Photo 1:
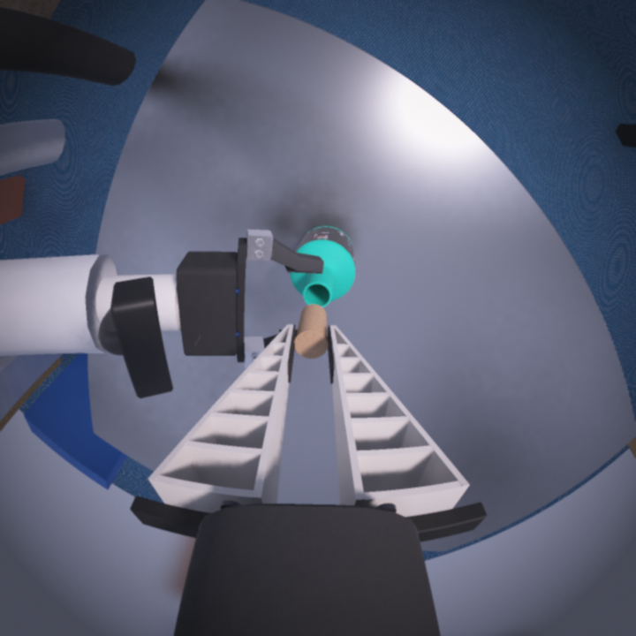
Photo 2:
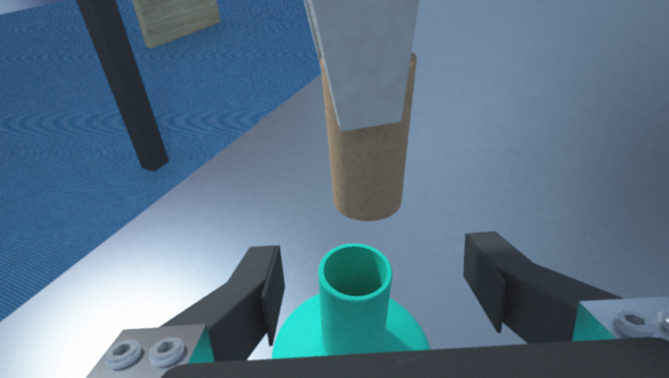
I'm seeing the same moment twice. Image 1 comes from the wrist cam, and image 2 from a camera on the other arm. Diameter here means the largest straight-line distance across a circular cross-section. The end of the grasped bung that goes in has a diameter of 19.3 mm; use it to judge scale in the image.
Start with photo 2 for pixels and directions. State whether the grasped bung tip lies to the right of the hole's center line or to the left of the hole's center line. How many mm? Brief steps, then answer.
Tip at (367, 199), hole at (355, 269)
Gap along the axis ≈ 28.6 mm
Pushed straight in, it lands at (363, 269)
Its miss has a component of 7.7 px right
Scale that way ≈ 3.16 px/mm
Offset = 7.7 / 3.16 = 2.4 mm
Final answer: 2.4 mm right

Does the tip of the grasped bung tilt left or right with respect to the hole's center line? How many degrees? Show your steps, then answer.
Tip at (367, 199)
20 mm back along its center line: (367, 132)
If it were straight, that would be at (371, 134)
The difference has a component of 3.6 px left
At about 4.2 px/mm, that's 3.6 / 4.2 = 0.9 mm
Its rear end leans asin(0.9 / 20) = 3° that way, so its tip points right
Final answer: 3° right

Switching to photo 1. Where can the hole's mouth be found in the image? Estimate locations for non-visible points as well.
(317, 295)

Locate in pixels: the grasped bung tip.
(313, 315)

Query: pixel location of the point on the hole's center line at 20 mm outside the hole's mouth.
(315, 307)

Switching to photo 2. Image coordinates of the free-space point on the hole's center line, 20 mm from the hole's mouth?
(357, 223)

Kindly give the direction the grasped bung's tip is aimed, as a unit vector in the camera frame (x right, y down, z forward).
[0.05, 0.82, 0.57]

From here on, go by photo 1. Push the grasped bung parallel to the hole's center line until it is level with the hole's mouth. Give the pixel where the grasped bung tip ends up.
(317, 298)

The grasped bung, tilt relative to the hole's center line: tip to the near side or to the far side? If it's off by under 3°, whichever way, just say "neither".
neither

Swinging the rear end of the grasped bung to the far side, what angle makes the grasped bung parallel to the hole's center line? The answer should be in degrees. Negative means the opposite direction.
+2
